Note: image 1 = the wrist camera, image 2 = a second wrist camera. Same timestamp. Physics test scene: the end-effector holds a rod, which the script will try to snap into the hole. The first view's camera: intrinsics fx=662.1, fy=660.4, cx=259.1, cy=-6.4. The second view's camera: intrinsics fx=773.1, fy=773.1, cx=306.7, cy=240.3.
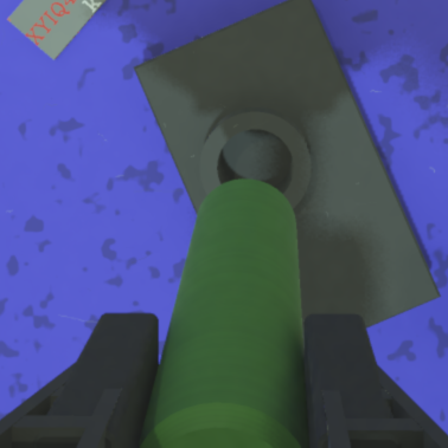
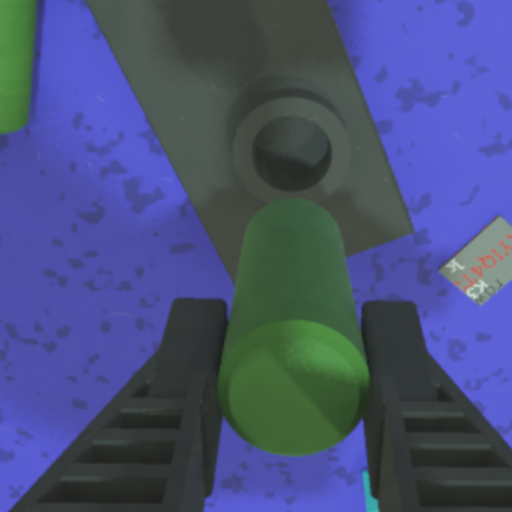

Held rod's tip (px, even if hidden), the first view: (246, 222)
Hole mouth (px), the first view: (255, 167)
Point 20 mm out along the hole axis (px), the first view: (253, 183)
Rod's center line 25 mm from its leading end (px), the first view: (240, 279)
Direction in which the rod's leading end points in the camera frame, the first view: [0.03, -0.14, 0.99]
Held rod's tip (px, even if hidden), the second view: (292, 243)
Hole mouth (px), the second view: (291, 154)
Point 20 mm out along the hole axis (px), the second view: (291, 178)
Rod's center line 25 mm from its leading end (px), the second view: (293, 279)
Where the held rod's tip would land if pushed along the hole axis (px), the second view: (293, 158)
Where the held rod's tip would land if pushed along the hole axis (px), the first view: (253, 163)
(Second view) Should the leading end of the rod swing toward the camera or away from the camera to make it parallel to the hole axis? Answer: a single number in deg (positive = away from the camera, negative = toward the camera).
-8.7
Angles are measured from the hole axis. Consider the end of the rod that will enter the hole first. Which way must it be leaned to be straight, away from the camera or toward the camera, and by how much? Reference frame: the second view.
Toward the camera, 8.7°
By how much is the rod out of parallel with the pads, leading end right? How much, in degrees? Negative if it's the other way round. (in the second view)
-0.7
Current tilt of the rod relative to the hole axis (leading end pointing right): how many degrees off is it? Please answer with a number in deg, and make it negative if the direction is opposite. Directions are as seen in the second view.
-0.4
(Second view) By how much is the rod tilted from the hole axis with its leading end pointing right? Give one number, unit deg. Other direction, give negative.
-0.4
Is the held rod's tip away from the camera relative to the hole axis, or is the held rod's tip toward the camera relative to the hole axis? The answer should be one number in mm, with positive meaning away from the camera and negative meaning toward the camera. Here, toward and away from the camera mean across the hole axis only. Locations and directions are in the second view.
1.2
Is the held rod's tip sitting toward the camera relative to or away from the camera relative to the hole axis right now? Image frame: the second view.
Away
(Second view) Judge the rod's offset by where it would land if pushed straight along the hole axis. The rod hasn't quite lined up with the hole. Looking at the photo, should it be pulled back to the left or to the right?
It should be pulled back to the left.
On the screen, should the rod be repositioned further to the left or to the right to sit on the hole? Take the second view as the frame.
It should be repositioned further to the left.
